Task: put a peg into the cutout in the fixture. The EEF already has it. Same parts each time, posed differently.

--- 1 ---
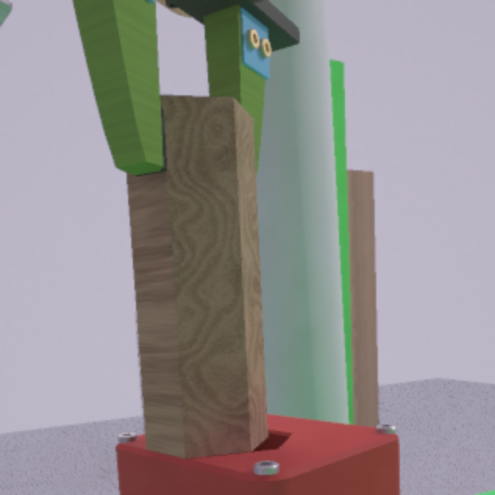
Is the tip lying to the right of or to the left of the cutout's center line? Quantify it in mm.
left, 7 mm
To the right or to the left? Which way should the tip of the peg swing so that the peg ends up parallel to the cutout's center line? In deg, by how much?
0°

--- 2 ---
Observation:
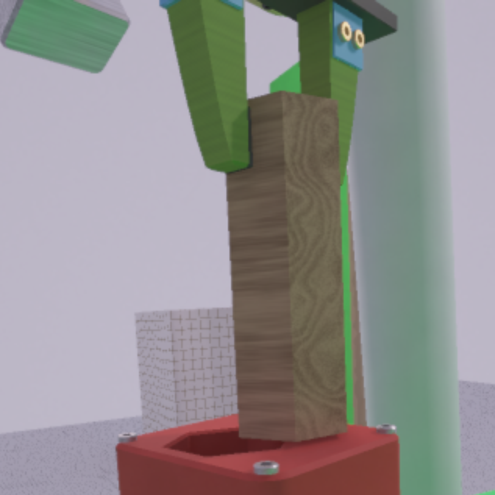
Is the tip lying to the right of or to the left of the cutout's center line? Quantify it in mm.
right, 20 mm
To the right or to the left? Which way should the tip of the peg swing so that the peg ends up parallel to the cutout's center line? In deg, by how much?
0°

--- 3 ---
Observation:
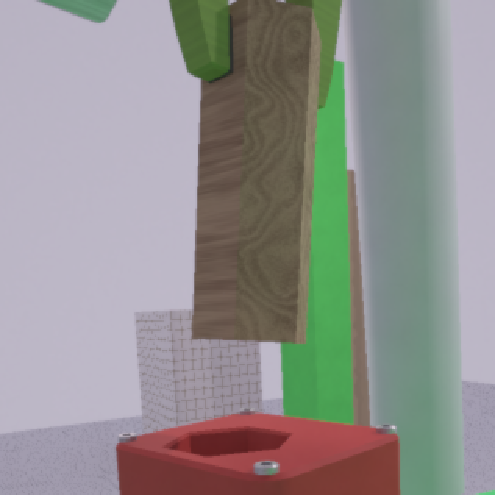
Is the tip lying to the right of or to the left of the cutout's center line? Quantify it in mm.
right, 8 mm
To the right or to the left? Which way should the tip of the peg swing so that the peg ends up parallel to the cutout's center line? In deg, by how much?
right, 5°

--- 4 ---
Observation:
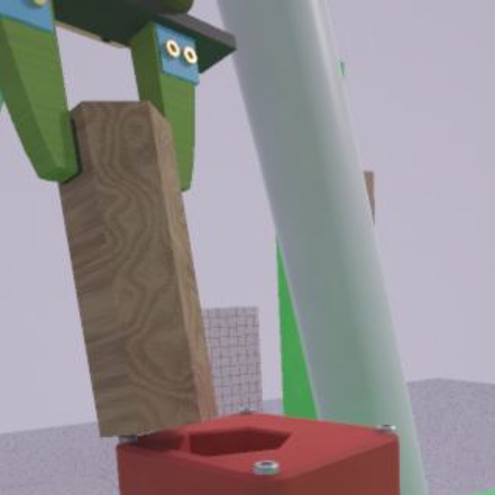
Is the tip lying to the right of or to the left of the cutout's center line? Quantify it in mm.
left, 22 mm
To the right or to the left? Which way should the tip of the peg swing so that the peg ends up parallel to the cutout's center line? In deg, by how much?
left, 6°

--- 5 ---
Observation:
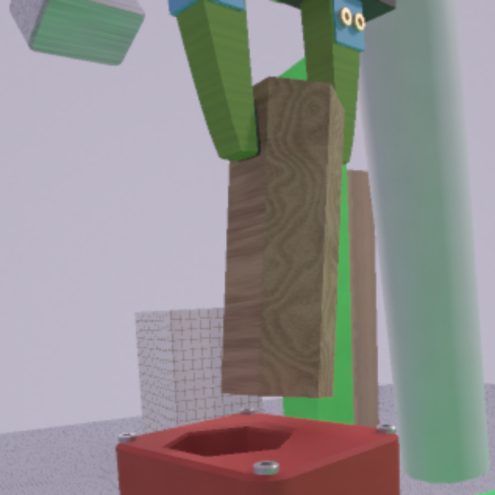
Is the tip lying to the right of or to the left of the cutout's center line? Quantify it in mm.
right, 17 mm
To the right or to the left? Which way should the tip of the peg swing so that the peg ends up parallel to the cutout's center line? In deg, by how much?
right, 5°

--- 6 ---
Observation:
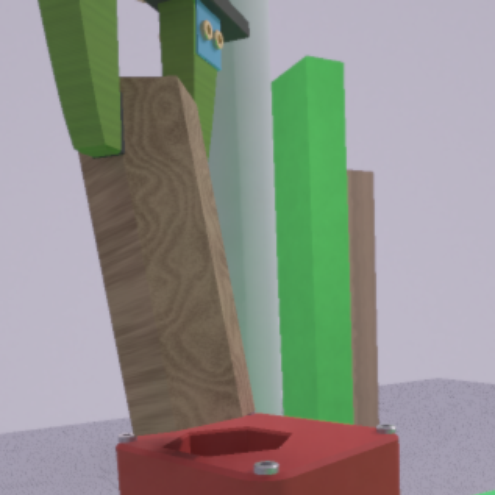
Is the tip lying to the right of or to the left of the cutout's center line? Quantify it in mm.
left, 10 mm
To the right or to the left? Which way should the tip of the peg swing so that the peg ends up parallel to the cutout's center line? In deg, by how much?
left, 8°

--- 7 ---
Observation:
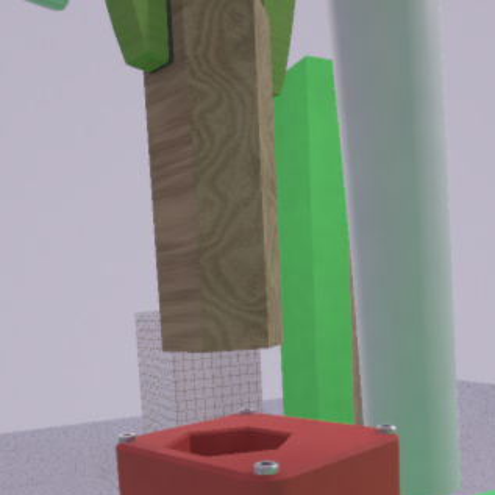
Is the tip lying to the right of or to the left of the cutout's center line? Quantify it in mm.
0 mm
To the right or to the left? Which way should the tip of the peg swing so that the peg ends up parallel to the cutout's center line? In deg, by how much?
0°
